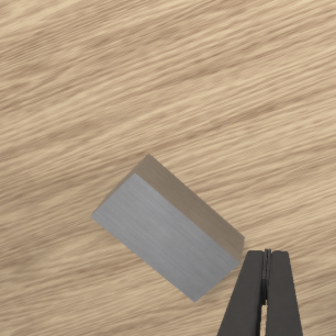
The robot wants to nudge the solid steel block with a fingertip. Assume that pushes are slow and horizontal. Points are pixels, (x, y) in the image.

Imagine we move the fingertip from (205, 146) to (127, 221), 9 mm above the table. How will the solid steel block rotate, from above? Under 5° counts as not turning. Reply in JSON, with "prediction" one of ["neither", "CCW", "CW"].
{"prediction": "CCW"}
